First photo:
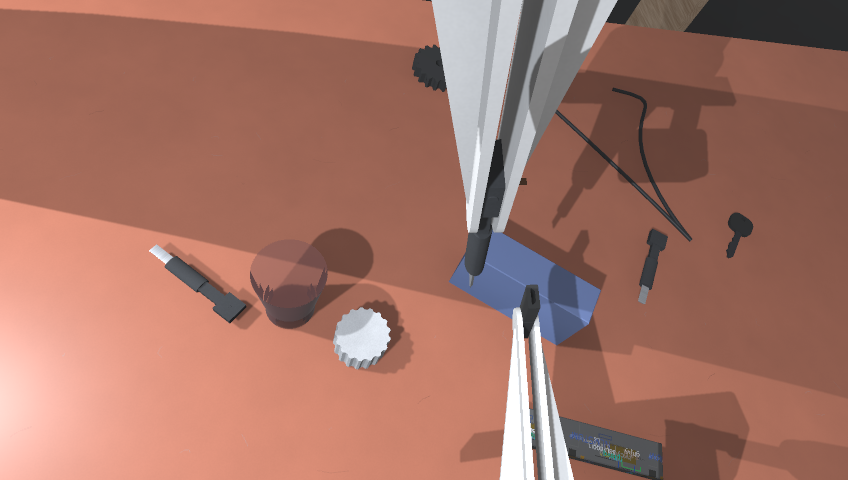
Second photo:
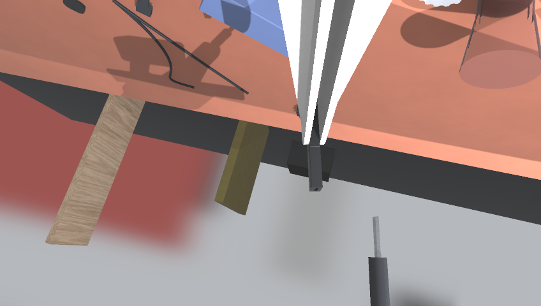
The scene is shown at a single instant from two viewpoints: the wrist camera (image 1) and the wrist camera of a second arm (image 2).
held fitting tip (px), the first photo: [470, 280]
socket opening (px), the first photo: [533, 296]
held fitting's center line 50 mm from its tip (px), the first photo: [485, 204]
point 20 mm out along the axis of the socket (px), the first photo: [541, 273]
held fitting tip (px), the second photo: [375, 216]
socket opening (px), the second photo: [315, 189]
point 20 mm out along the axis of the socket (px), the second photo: [318, 243]
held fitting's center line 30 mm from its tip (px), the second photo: [380, 302]
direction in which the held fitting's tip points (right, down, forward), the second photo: [0.04, -0.95, 0.30]
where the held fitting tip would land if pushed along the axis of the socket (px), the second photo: [372, 189]
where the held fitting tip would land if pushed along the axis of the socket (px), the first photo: [470, 291]

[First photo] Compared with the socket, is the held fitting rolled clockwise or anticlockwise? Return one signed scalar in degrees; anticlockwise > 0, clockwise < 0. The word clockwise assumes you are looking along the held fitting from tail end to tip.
0.0

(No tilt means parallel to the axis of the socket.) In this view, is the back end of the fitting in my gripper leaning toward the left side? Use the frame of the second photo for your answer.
Yes
